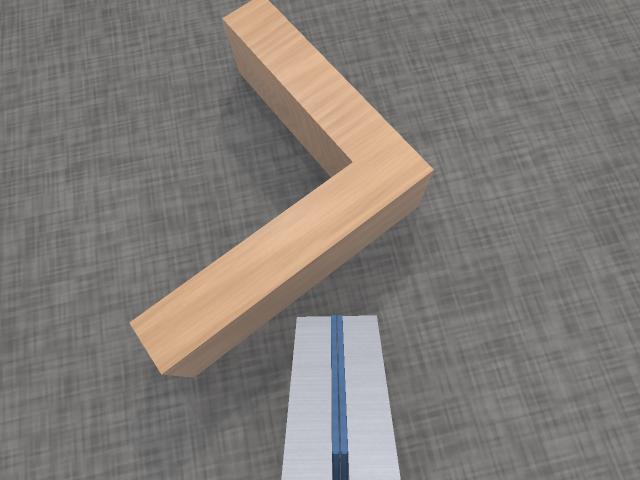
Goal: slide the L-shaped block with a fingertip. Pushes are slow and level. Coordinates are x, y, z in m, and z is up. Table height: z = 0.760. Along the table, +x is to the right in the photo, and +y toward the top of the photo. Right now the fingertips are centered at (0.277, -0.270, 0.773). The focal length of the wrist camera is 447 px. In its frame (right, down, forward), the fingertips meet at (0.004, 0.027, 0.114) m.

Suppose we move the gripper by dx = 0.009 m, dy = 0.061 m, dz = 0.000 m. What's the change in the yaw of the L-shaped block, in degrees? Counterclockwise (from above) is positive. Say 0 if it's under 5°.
12
